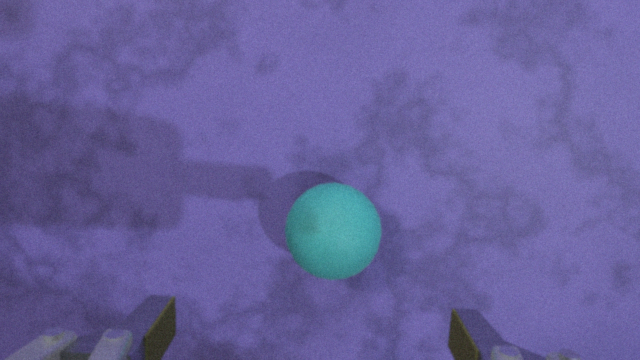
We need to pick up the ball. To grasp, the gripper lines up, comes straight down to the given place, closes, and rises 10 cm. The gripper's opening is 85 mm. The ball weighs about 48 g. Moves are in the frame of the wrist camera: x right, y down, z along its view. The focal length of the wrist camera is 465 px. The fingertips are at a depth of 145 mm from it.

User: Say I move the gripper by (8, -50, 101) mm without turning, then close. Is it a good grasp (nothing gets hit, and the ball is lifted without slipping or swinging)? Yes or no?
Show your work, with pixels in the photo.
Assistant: Open fingertips: (249, 164) and (410, 171)
Their height above the table: 34 mm
Way in: clear.
Between the pads: nothing. They close 5 mm to the side of it.
Answer: No
